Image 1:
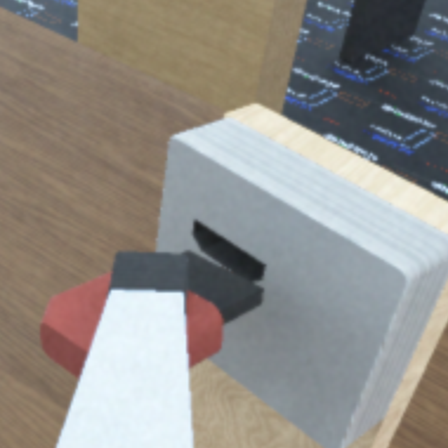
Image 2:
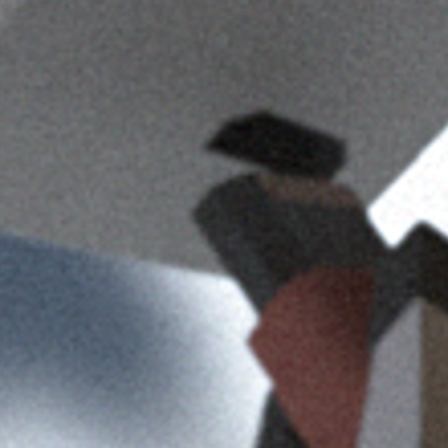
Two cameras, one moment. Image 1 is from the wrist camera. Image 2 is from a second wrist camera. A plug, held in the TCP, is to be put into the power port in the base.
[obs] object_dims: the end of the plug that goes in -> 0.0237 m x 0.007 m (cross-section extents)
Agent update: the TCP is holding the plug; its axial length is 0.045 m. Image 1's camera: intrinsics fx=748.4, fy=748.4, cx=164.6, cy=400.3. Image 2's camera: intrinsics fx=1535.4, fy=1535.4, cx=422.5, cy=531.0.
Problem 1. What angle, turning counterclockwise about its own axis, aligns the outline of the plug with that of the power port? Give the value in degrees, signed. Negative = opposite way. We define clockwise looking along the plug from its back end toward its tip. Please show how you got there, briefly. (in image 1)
Across its tip, its midline runs from [223, 294] to [225, 267]
Matched to the power port, that would run from [221, 293] to [226, 268]
So it's rolled about 8° counterclockwise
Final answer: -8
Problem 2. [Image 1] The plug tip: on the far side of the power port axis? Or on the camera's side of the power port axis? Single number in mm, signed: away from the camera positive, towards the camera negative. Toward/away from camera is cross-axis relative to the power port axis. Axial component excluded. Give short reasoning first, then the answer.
Image 1: tip at [224, 281], power port at [226, 253]
Image 2: tip at [282, 199], power port at [286, 148]
Let g be the gap along the axis, d the offset away from image 1's camera, and s the offset downward in image 1
s ≈ 5.6 mm
In image 1 it looks 3.0 mm out along the axis: 0.74 g + 0.67 d - 0.01 s = 3.0
In image 2 it looks -3.5 mm across the axis (right is positive): 0.93 d + 0.36 s = -3.5
Solving: g = 9.5 mm, d = -5.9 mm
Final answer: -5.9
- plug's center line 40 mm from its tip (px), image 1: [90, 347]
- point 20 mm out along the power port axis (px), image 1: [167, 281]
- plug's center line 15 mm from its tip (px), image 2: [352, 301]
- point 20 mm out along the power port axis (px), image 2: [374, 276]
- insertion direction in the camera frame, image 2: [-0.52, -0.80, 0.30]
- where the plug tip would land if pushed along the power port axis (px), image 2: [240, 137]
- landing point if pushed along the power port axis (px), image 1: [251, 267]
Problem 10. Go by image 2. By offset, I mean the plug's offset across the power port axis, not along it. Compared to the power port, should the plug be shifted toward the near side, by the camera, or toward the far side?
Toward the far side, 7.3 mm.
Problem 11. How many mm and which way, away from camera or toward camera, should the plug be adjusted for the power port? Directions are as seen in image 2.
7.3 mm away from the camera.
